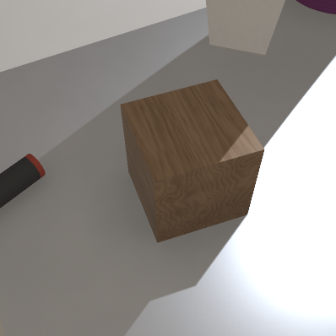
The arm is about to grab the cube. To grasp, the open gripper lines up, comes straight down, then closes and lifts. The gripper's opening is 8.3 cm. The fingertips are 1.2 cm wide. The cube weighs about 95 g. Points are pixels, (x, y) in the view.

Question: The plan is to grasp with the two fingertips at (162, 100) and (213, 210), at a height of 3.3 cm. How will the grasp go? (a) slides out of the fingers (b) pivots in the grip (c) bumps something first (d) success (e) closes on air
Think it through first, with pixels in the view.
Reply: Way in: clear.
The fingers overlap it by 2.2 cm from their tips.
Width at the pads: 5.3 cm
Once gripped, the pads press on it head-on.
Weight: about 95 g
Center of mass: (186, 162), 0.0 cm horizontally from the middle of where it's gripped
The pads can hold that.
Answer: d
